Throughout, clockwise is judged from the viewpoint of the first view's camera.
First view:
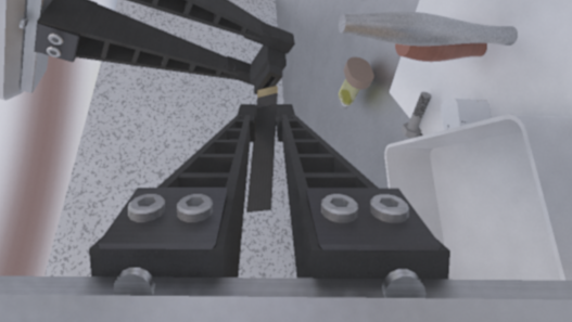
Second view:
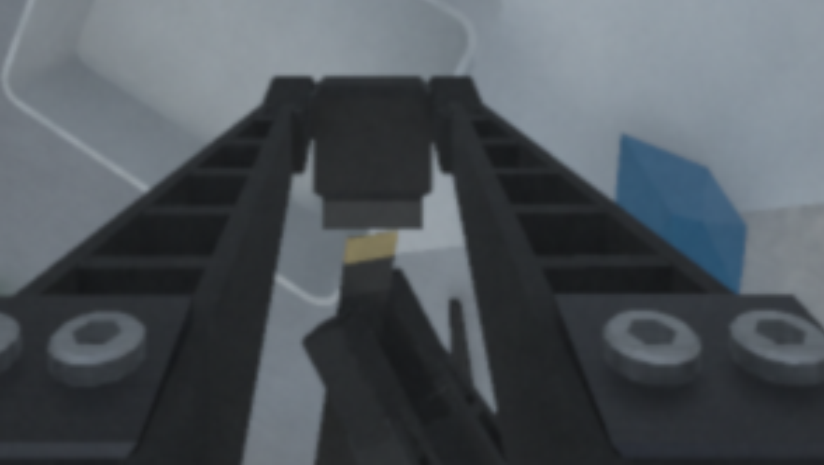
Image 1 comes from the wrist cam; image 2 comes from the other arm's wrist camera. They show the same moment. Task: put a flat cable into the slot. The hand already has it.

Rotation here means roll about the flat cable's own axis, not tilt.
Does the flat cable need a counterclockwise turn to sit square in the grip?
no

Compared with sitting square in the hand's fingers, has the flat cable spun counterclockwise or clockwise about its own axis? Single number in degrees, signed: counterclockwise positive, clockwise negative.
27
